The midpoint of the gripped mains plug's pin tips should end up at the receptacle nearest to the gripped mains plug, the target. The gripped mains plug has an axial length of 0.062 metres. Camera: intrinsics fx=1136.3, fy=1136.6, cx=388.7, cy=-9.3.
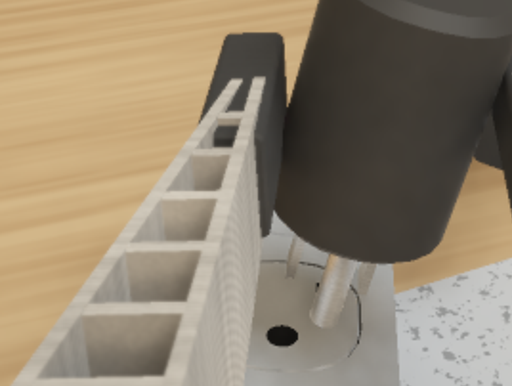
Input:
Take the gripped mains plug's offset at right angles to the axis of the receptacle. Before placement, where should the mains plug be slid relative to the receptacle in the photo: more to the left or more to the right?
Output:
It should be slid more to the left.

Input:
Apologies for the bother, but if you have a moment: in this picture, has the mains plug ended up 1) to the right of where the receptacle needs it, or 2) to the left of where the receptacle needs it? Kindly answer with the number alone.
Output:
1

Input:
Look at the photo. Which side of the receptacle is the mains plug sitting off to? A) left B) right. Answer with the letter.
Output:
B

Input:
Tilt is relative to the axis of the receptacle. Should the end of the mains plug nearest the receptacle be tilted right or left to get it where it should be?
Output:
right

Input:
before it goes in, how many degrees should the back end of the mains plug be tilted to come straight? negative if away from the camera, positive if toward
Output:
-2°

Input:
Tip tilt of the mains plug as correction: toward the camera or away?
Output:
As correction, the tip should be tilted 2° toward the camera.

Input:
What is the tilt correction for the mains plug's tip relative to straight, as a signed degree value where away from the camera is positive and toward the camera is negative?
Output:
-2°
